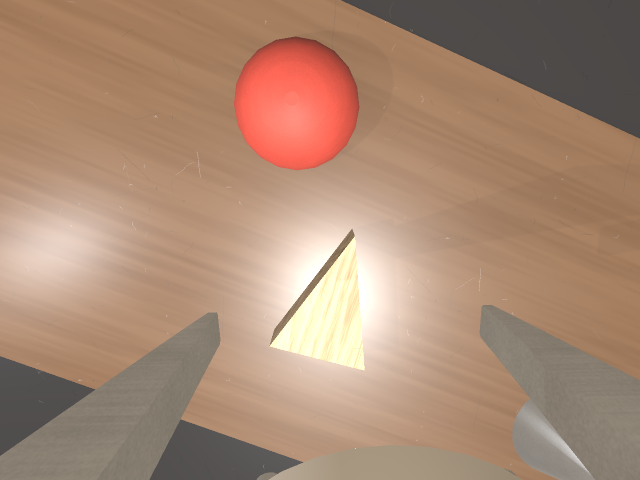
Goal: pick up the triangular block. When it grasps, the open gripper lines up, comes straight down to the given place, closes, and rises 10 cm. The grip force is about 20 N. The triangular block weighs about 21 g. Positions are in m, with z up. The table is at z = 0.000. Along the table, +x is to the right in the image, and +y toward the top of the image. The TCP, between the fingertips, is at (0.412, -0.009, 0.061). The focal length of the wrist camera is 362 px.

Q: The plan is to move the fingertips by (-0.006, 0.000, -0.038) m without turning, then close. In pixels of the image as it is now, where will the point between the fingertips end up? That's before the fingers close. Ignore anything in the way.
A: (330, 287)

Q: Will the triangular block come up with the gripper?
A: No.

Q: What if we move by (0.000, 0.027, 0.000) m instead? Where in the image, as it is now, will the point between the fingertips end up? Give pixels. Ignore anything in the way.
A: (350, 256)

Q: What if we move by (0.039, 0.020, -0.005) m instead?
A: (449, 270)
